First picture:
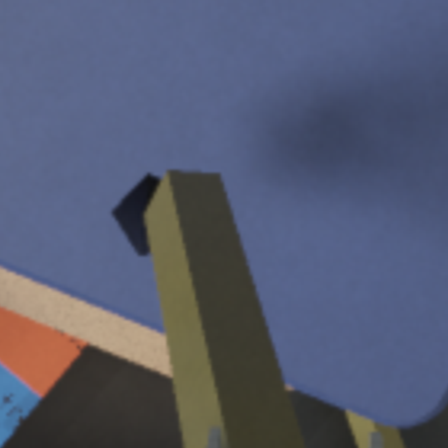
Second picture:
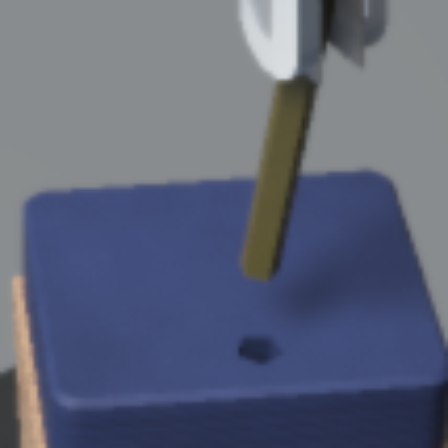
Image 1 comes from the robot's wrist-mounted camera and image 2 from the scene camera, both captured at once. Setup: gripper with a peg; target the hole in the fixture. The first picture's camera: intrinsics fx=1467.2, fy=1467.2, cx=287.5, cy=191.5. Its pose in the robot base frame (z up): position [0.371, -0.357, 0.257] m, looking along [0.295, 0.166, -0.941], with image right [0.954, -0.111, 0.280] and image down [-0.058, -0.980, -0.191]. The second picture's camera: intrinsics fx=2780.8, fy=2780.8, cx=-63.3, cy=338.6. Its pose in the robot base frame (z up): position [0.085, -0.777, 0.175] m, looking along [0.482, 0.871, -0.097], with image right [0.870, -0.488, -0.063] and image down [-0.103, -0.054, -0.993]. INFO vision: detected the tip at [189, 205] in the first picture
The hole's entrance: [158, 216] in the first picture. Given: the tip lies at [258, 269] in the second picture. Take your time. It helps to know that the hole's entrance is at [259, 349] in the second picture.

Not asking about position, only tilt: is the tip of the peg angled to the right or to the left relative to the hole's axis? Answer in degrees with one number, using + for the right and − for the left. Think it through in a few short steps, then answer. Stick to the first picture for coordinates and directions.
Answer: Tip at [189, 205]
30 mm back along its center line: [230, 372]
If it were straight, that would be at [180, 358]
The difference has a component of 51.3 px to the right
At about 14.25 px/mm, that's 51.3 / 14.25 = 3.6 mm
Its back end leans asin(3.6 / 30) = 7° that way, so its tip points to the left
Answer: -7

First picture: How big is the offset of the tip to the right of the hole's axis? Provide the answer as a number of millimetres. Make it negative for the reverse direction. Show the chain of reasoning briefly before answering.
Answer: Tip at [189, 205], hole at [158, 216]
Gap along the axis ≈ 14.1 mm
Pushed straight in, it lands at [192, 154]
Its miss has a component of 28.6 px to the right
Scale that way ≈ 10.15 px/mm
Offset = 28.6 / 10.15 = 2.8 mm
Answer: 2.8

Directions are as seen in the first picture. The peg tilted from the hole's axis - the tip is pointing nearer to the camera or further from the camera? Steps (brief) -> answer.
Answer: Tip at [189, 205]
30 mm back along its center line: [230, 372]
If it were straight, that would be at [180, 358]
The difference has a component of 11.5 px further from the camera
At about 12.77 px/mm, that's 11.5 / 12.77 = 0.9 mm
Its back end leans asin(0.9 / 30) = 2° that way, so its tip points nearer to the camera
Answer: nearer

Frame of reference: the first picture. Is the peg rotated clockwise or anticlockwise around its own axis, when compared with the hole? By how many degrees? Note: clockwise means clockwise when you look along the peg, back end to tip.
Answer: anticlockwise, 18°

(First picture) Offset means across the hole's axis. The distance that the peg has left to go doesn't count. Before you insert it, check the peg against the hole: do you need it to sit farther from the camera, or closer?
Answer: Farther

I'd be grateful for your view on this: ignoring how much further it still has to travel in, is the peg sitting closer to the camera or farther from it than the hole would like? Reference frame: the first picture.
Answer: closer
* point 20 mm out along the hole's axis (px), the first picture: [148, 300]
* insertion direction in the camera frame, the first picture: [-0.04, -0.35, 0.94]
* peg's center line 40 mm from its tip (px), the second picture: [293, 98]
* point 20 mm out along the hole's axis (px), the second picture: [264, 269]
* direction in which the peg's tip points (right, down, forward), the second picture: [-0.09, 0.78, 0.62]
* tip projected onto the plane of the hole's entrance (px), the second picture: [255, 325]
